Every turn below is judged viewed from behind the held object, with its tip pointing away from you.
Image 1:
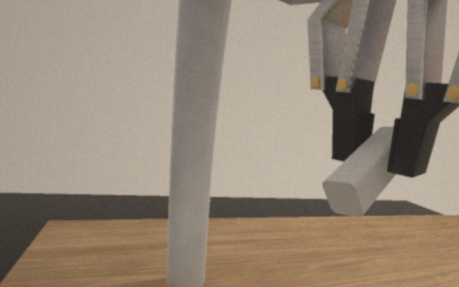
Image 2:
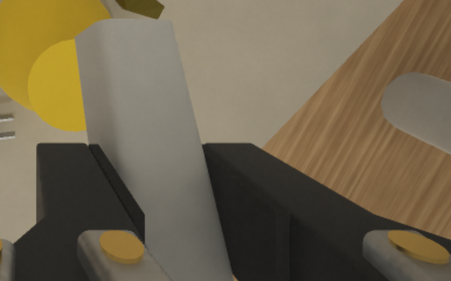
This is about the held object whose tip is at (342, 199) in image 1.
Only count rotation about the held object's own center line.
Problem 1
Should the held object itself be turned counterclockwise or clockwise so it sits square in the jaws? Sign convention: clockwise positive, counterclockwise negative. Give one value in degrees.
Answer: -9
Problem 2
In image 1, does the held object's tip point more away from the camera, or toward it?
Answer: Toward
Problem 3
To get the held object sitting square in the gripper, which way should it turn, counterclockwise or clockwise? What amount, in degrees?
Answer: 9° counterclockwise
